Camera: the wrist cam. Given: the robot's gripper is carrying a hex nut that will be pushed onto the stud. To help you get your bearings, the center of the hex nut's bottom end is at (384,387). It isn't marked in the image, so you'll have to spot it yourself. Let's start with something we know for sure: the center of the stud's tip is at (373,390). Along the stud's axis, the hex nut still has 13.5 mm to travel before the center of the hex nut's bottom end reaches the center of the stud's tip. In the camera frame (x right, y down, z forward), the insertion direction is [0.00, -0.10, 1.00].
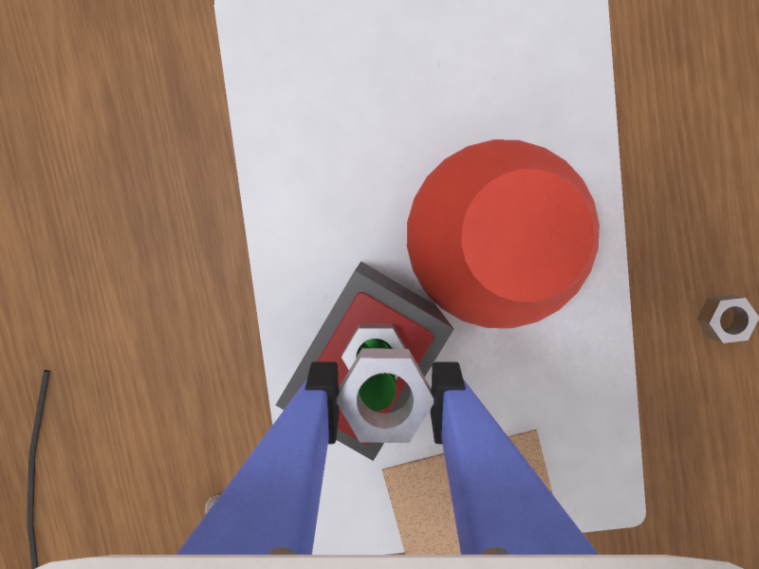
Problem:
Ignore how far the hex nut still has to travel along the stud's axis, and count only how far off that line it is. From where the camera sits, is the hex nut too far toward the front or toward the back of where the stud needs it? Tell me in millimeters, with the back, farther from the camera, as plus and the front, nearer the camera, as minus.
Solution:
-4.8 mm

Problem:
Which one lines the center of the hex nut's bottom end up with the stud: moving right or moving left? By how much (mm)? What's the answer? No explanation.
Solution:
3.6 mm left

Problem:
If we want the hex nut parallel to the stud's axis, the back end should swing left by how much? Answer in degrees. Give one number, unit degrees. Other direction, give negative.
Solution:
0

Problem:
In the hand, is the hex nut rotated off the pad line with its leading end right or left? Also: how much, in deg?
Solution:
0°
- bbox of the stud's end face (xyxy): [353, 369, 394, 410]
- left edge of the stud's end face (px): (353,389)
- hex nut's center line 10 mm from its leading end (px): (385,397)
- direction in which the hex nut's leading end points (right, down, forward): [0.00, -0.10, 1.00]
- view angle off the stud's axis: 16°
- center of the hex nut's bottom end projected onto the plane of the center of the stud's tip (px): (384,376)
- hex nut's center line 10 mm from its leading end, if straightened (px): (385,397)
